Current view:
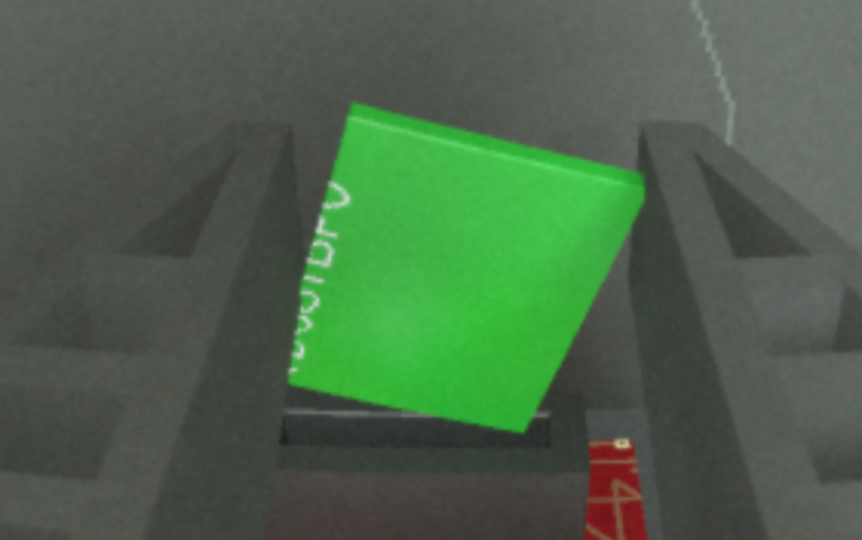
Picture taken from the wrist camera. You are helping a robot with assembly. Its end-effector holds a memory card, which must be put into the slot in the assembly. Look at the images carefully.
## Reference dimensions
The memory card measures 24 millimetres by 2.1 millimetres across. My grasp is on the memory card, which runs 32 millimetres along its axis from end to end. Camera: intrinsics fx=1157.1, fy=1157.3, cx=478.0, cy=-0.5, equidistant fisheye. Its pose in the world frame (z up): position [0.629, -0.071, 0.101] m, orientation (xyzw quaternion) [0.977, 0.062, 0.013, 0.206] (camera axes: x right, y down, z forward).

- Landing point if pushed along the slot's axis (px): [403, 437]
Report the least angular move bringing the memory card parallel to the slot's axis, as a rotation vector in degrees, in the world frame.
[-7, -1, 17]
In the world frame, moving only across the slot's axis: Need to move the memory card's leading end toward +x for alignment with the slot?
Yes
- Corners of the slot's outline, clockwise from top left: [283, 411], [548, 414], [550, 445], [277, 441]
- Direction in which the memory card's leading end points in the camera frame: [-0.28, 0.82, 0.49]
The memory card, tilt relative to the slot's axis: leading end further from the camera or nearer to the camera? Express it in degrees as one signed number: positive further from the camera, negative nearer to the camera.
8.3
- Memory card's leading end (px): [401, 401]
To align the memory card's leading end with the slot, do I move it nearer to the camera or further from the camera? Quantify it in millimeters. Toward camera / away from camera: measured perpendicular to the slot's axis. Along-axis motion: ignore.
1.0 mm further
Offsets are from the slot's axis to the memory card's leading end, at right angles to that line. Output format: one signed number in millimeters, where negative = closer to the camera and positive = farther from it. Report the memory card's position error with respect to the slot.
-1.0
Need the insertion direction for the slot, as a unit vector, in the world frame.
[0.13, -0.99, 0.00]
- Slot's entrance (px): [414, 430]
